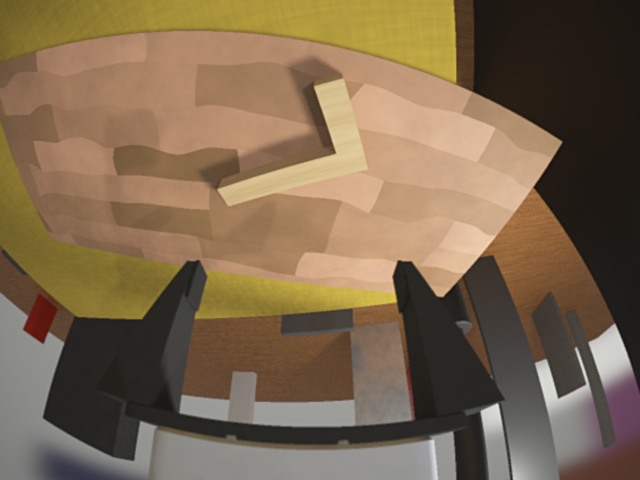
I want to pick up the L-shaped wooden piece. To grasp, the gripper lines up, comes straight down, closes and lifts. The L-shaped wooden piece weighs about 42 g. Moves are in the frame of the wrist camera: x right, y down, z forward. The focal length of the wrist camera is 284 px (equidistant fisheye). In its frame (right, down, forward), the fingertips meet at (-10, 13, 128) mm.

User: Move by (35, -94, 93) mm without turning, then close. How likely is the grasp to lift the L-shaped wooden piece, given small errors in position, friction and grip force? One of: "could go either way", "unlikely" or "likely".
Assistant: likely

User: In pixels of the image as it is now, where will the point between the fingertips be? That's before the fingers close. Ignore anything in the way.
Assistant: (350, 140)

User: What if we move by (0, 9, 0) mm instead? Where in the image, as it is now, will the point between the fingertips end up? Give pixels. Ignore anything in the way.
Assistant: (297, 288)

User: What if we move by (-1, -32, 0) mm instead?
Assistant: (294, 198)
